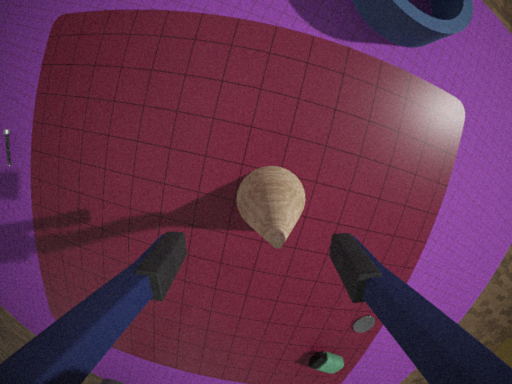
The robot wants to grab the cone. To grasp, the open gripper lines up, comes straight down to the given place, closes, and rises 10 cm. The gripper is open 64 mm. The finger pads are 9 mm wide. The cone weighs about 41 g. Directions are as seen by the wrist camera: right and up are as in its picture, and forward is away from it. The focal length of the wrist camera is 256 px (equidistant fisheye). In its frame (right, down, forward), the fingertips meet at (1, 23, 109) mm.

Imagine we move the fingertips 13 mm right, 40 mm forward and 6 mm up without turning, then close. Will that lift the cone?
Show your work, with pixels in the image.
Open fingertips: (224, 221) and (332, 221)
Their height above the table: 56 mm
Way in: clear.
The fingers overlap it by 23 mm from their tips.
Width at the pads: 18 mm
Once gripped, the pads press on it about 20° from head-on.
Weight: about 41 g
Center of mass: (272, 208), 4 mm horizontally from the middle of where it's gripped
The pads can hold that.
Answer: Yes.

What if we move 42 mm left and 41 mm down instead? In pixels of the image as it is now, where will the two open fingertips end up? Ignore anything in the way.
(116, 314) and (237, 329)

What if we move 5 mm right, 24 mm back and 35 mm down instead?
(188, 340) and (350, 339)
